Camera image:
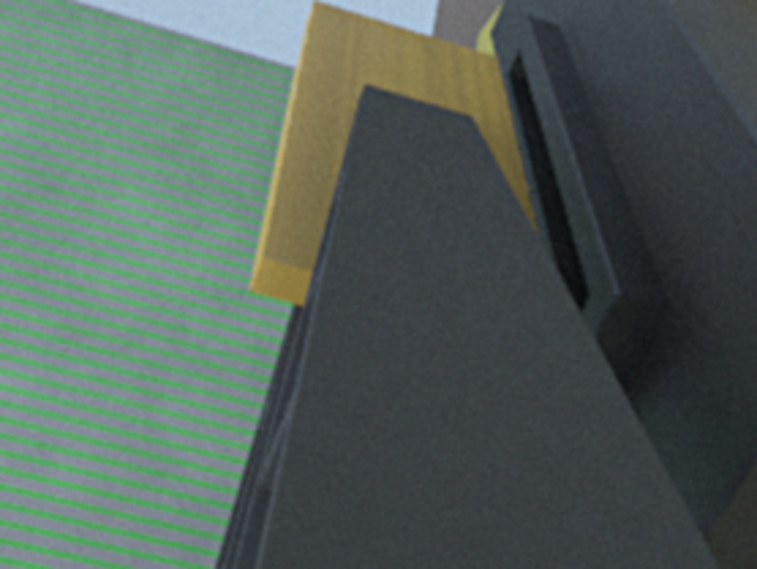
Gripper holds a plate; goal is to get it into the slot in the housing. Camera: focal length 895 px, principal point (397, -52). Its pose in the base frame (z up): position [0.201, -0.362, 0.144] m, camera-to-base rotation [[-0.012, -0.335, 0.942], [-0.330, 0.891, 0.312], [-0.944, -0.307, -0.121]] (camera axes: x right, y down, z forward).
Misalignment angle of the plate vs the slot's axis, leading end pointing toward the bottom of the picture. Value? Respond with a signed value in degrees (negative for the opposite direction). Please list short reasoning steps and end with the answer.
Leading end at (516, 177)
30 mm back along its center line: (327, 121)
If it were straight, that would be at (327, 121)
The difference has a component of 0.0 px toward the top of the picture
At about 6.95 px/mm, that's 0.0 / 6.95 = 0.0 mm
Its rear end leans asin(0.0 / 30) = 0° that way
Answer: 0
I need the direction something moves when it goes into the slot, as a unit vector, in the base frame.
[0.00, 0.00, -1.00]
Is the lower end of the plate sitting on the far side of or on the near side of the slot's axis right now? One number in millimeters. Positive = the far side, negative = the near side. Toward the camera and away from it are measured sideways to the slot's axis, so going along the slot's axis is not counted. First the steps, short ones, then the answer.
Leading end at (516, 177), slot at (540, 159)
Gap along the axis ≈ 8.0 mm
Pushed straight in, it lands at (565, 192)
Its miss has a component of 32.5 px to the near side
Scale that way ≈ 2.21 px/mm
Offset = 32.5 / 2.21 = 14.7 mm
Answer: -14.7
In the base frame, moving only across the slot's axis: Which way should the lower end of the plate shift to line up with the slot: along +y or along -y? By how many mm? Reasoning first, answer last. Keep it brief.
Move toward the bottom of the picture ≈ -3.7 mm, along [-0.49, 0.87, 0.00]
Move to the far side ≈ 14.7 mm, along [0.87, 0.49, 0.00]
y: -3.7 × 0.87 + 14.7 × 0.49 = 4.0 mm
Answer: 4.0 mm +y
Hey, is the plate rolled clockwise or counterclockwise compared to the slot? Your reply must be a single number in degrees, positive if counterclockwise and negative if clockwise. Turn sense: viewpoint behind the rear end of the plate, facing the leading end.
0
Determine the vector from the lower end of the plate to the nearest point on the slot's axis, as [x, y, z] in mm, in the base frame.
[14.6, 4.0, 0.0]
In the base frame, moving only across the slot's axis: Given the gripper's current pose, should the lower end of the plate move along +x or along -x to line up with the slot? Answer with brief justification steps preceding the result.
Move toward the bottom of the picture ≈ -3.7 mm, along [-0.49, 0.87, 0.00]
Move to the far side ≈ 14.7 mm, along [0.87, 0.49, 0.00]
x: -3.7 × -0.49 + 14.7 × 0.87 = 14.6 mm
Answer: +x
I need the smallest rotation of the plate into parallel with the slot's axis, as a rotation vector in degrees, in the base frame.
[0, 0, 0]
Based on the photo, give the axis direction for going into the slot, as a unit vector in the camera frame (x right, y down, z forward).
[0.94, 0.31, 0.12]
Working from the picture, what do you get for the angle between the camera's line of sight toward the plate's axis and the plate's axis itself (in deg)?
72
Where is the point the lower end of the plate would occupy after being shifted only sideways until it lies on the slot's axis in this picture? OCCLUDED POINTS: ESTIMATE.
(495, 146)
